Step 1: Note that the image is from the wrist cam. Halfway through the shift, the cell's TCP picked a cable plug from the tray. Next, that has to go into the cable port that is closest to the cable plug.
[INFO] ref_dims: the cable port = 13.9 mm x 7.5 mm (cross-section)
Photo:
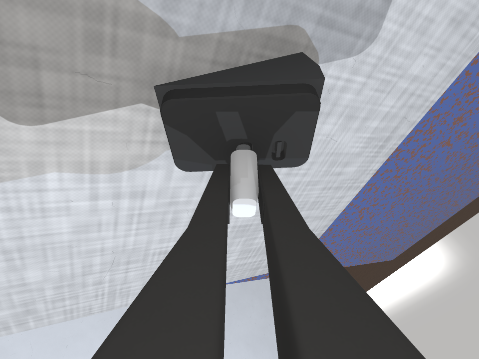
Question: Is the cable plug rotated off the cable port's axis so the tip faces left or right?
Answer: Right
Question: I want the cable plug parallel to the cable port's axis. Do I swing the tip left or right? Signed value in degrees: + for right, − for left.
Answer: -2
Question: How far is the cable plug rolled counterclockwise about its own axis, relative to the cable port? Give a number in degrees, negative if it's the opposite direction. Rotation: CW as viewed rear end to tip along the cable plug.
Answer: -3
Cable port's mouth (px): (245, 152)
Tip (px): (243, 153)
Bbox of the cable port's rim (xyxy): [238, 142, 252, 161]
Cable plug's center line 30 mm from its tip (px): (244, 201)
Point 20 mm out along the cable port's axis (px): (247, 181)
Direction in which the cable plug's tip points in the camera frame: [0.00, -0.79, 0.62]
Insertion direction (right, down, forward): [-0.03, -0.76, 0.65]
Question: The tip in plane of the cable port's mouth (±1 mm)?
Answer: Yes
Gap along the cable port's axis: 0.5 mm
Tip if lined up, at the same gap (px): (245, 153)
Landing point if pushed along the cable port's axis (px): (243, 152)
